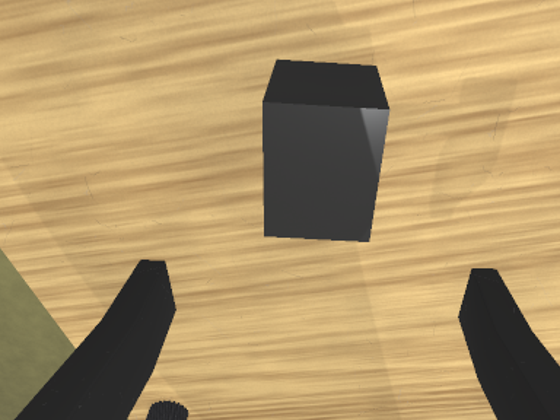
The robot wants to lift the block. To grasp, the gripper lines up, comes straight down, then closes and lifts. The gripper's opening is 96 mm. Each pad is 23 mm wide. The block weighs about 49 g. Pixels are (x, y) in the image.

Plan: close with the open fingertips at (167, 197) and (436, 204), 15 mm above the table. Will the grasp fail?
No.
